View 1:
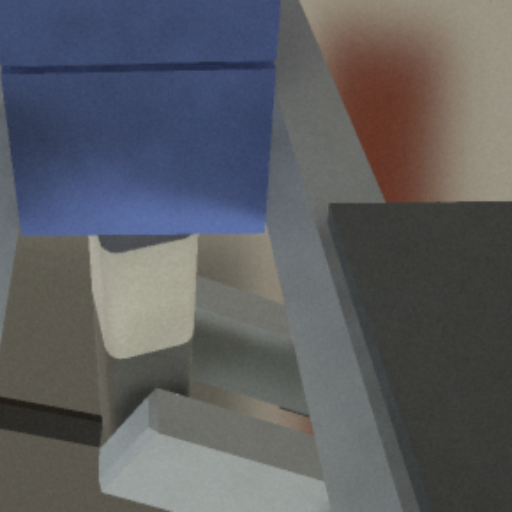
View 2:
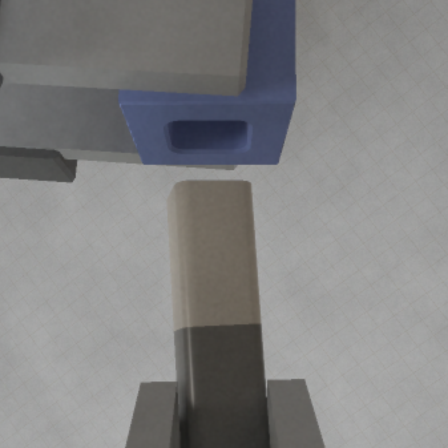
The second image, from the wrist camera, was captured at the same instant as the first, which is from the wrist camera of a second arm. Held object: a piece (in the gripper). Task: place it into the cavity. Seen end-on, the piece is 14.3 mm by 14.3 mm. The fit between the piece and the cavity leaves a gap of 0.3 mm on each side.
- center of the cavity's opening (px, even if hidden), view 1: (139, 147)
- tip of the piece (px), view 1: (140, 202)
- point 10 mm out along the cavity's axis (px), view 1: (141, 199)
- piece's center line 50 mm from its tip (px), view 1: (142, 387)
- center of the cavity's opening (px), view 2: (208, 138)
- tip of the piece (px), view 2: (207, 192)
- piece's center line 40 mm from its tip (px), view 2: (220, 406)
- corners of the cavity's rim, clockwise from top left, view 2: (165, 122), (249, 121), (246, 152), (172, 153)
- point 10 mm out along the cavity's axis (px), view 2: (207, 189)
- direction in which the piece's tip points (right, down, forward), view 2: [-0.06, -0.99, 0.11]
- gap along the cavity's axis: 11 mm
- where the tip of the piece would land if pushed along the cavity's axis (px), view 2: (208, 138)
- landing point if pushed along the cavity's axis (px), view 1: (138, 147)
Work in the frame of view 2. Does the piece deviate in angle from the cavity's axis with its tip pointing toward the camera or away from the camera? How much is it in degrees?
toward, 1°
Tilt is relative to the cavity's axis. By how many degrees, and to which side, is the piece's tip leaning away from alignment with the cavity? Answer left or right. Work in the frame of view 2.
4 degrees, left
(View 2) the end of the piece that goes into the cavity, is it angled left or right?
left
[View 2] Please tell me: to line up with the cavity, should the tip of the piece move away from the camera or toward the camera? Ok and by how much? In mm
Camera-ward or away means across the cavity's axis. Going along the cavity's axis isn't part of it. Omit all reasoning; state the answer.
0 mm
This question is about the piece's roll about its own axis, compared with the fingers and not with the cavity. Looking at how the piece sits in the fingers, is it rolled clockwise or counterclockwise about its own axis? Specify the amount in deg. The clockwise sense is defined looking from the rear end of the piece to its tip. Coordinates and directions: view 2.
clockwise, 14°
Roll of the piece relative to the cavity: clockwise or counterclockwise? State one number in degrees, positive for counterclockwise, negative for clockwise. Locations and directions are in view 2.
-14
